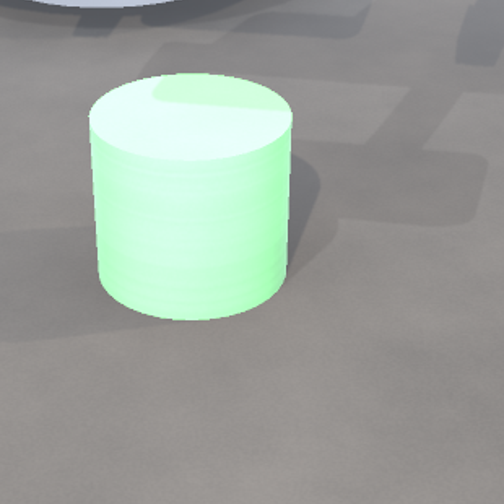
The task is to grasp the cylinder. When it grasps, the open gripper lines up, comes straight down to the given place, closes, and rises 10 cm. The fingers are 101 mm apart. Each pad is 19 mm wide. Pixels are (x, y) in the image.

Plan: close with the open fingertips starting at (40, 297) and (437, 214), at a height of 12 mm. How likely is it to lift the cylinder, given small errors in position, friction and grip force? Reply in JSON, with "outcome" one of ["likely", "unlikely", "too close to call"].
{"outcome": "too close to call"}
